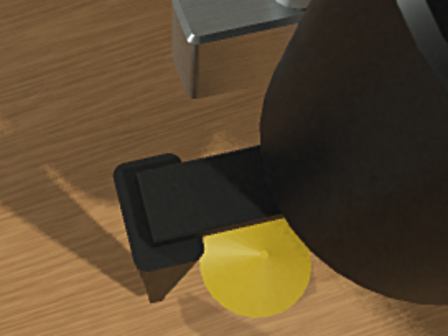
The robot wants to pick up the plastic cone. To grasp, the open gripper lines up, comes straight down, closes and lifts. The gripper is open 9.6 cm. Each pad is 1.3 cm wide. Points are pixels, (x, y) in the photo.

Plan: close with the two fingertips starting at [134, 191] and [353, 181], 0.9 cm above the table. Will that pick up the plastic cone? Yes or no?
No
